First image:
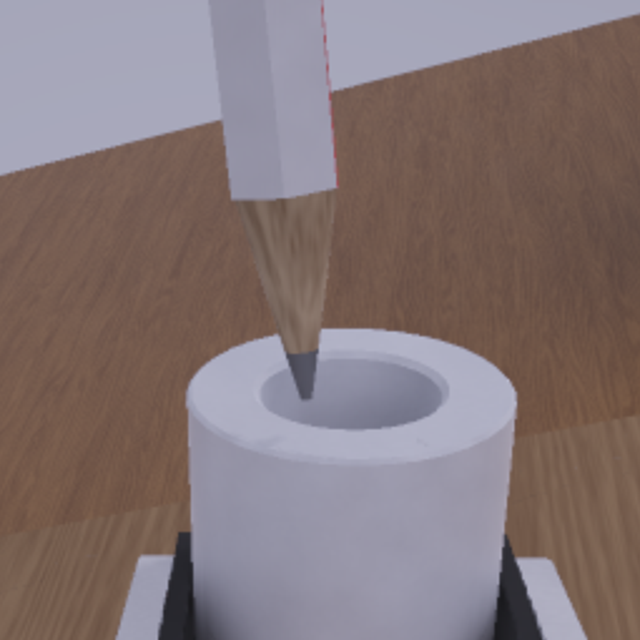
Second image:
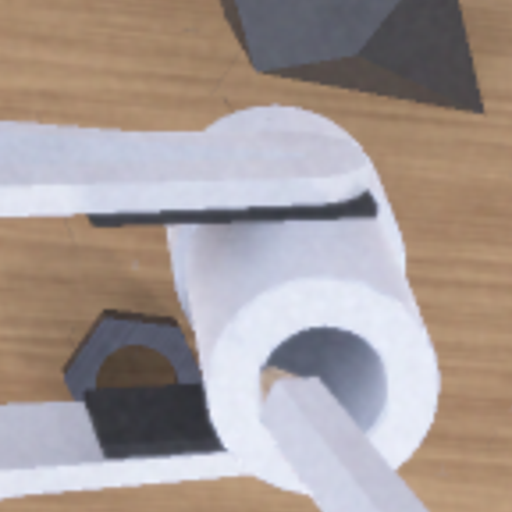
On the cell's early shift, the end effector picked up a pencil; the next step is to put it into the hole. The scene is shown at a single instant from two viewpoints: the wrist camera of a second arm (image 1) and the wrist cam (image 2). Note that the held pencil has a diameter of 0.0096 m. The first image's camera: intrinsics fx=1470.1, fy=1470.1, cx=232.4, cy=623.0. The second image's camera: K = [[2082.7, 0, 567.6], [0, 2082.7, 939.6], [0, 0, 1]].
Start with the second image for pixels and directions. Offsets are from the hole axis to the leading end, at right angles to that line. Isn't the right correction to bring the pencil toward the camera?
No

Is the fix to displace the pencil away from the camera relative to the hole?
Yes

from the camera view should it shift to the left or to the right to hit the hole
to the right

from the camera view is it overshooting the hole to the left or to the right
to the left

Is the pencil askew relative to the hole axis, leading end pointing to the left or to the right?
Left

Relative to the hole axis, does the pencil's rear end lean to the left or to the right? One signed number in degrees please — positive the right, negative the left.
+9

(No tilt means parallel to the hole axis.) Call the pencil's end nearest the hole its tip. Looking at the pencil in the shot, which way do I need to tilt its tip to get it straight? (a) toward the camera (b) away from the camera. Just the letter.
a

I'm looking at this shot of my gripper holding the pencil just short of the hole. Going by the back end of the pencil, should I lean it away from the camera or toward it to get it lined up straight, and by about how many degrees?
Away from the camera, 4°

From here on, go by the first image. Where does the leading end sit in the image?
[306, 398]

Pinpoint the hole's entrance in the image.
[350, 387]

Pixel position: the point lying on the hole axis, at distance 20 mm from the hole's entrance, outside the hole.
[358, 160]

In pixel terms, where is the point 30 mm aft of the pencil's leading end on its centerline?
[267, 13]

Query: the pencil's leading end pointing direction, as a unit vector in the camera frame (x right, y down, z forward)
[0.12, 0.90, 0.41]

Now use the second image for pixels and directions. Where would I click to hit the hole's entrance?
[324, 390]

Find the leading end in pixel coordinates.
[262, 368]

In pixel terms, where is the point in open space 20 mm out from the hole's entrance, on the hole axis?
[344, 462]

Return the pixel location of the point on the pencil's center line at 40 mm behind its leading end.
[350, 482]

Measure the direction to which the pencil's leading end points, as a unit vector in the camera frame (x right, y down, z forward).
[-0.35, -0.52, 0.78]

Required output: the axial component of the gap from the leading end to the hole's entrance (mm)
2.5 mm

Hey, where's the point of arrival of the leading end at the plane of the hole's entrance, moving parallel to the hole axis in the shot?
[260, 360]

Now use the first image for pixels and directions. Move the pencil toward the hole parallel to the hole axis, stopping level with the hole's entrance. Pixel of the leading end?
[306, 425]
